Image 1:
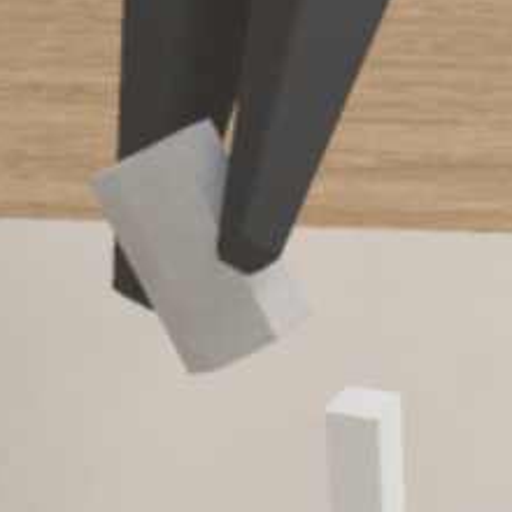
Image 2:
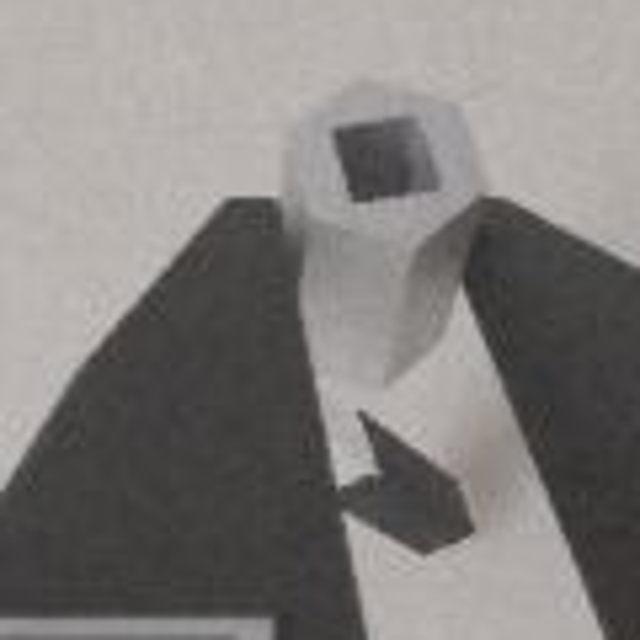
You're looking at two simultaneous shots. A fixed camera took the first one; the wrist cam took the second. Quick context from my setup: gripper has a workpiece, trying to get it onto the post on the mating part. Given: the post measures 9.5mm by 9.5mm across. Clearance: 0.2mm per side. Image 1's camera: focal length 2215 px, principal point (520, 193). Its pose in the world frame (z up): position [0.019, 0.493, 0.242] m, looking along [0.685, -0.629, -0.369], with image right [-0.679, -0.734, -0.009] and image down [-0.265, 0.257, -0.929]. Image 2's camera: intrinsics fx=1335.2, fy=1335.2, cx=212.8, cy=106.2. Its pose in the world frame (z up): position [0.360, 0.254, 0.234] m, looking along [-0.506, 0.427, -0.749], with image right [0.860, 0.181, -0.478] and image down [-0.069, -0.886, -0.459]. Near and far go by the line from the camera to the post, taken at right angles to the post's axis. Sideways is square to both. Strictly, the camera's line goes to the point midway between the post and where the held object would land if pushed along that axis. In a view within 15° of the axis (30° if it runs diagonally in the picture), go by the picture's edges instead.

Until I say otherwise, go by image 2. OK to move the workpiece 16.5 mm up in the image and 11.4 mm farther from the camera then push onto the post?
No. That move goes the wrong way. Tilt the workpiece's rear end 22.5 deg down in the image and 18.6 deg farther from the camera, pivoting on its leading end. Roll it 3.5 deg counterclockwise, as seen from its rear end. Shift the workpiece 16.5 mm down in the image and 11.4 mm farther from the camera. Then slide it straight on.
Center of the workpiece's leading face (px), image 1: (250, 345)
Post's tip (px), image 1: (362, 402)
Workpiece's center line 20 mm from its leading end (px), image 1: (193, 236)
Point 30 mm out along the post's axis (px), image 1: (355, 229)
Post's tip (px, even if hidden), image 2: (244, 390)
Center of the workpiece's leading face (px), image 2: (356, 316)
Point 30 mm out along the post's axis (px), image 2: (126, 314)
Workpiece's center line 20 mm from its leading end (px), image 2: (371, 234)
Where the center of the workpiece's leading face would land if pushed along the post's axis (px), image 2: (376, 333)
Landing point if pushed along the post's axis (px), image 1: (252, 381)
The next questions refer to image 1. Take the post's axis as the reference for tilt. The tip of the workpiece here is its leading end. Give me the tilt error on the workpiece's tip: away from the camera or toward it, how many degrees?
Toward the camera, 16.2°
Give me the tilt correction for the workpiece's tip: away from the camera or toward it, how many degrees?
Away from the camera, 16.2°
